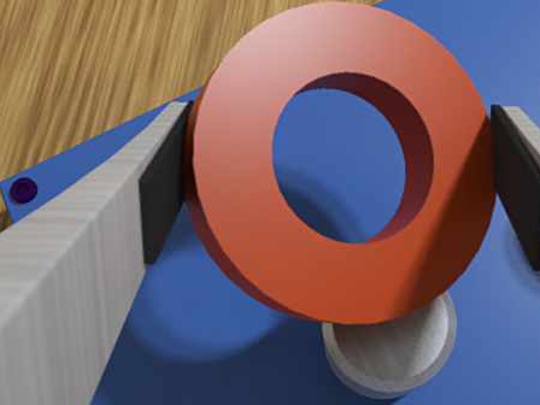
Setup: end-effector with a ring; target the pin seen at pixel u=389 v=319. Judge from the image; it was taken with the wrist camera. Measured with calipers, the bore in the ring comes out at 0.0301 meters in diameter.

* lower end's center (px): [331, 167]
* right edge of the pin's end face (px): [447, 319]
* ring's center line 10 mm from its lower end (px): [351, 158]
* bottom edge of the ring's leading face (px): [324, 322]
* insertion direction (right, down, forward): [0.01, 0.37, 0.93]
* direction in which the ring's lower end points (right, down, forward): [-0.33, 0.21, 0.92]

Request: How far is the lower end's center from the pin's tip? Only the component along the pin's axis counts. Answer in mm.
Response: Can't tell exactly when looking along the axis: about 9 to 25 mm. A look from the side would help.
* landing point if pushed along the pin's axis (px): [331, 186]
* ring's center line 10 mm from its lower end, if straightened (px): [331, 149]

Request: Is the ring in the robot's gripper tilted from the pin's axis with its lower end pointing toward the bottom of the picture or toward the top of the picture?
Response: up

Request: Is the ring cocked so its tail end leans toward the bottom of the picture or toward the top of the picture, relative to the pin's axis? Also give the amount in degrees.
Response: 8.3 degrees down

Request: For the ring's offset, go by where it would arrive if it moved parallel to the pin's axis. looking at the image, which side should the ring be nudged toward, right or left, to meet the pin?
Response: right

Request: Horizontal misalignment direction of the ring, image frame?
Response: left

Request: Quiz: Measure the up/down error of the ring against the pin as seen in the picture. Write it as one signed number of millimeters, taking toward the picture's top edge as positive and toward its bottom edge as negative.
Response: +26.1 mm

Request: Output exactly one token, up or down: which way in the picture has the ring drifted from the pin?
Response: up

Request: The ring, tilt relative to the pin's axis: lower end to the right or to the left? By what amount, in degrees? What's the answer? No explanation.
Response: 20.0 degrees left

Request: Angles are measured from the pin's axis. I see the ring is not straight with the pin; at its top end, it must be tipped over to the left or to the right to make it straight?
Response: It must be tipped to the left.
